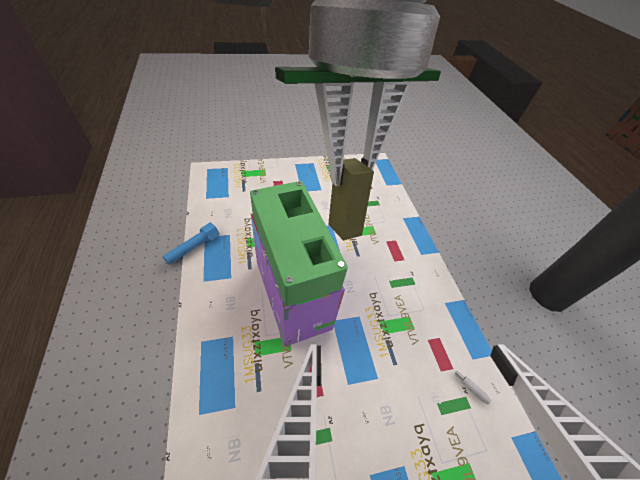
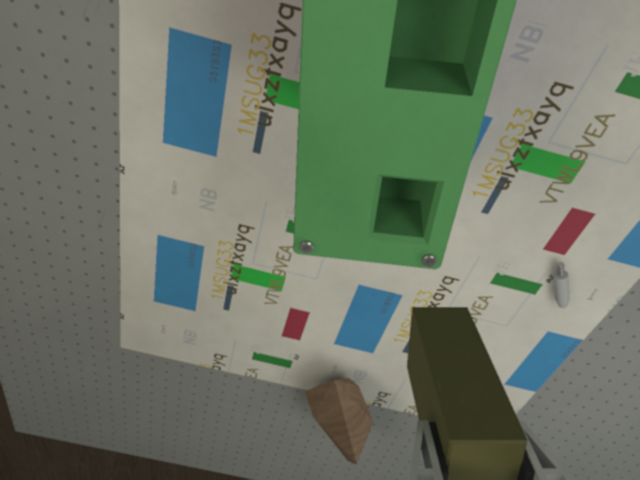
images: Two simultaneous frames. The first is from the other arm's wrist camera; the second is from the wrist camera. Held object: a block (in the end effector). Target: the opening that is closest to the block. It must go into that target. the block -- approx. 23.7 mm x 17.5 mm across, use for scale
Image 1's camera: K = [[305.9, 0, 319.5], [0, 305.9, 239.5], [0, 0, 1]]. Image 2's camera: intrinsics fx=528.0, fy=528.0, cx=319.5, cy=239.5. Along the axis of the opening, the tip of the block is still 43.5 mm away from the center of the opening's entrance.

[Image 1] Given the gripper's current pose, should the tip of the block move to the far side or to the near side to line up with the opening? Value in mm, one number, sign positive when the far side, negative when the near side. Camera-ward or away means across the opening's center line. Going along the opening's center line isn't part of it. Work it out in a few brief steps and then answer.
Image 1: tip at x=344, y=230, opening at x=318, y=250
Image 2: tip at x=435, y=336, opening at x=403, y=211
Let g be the gap along the axis, d the offset away from image 1's camera, and s the offset to the right in image 1
s ≈ 19.4 mm
In image 1 it looks 18.6 mm out along the axis: 0.6 g + 0.8 d - 0.05 s = 18.6
In image 2 it looks 41.3 mm out along the axis: 0.59 g - 0.59 d + 0.54 s = 41.3
Solving: g = 43.8 mm, d = -8.4 mm
Answer: 8.4

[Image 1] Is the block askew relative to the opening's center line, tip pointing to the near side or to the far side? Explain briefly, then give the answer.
If it were straight, the block would be seen about 42° from end-on
It's seen about 56° from end-on
Its tail end leans 56 - 42 = 14° to the far side, so its tip points to the near side
Answer: Near side

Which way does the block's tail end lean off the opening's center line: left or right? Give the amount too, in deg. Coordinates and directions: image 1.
Left, 3 degrees

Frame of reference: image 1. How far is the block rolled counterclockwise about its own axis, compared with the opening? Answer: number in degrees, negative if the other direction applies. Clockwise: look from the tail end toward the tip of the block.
4

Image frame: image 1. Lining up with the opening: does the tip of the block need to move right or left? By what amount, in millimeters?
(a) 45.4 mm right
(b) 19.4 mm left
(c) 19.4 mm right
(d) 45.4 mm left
b

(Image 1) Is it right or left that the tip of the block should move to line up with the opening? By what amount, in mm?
Left, 19.4 mm
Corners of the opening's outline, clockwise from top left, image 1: x=303, y=242, x=322, y=237, x=333, y=258, x=313, y=264
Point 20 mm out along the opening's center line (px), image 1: x=320, y=236
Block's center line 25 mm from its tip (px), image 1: x=348, y=203
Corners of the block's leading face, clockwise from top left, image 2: x=413, y=307, x=464, y=307, x=456, y=363, x=408, y=363
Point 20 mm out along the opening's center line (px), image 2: x=405, y=246
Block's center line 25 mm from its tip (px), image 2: x=453, y=389
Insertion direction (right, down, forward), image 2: [0.10, -0.64, 0.77]
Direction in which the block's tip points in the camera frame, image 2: [0.00, -0.44, 0.90]
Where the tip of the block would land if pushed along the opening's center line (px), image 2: x=427, y=250
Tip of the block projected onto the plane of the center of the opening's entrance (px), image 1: x=337, y=261

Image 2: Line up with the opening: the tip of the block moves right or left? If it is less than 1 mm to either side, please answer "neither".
Left
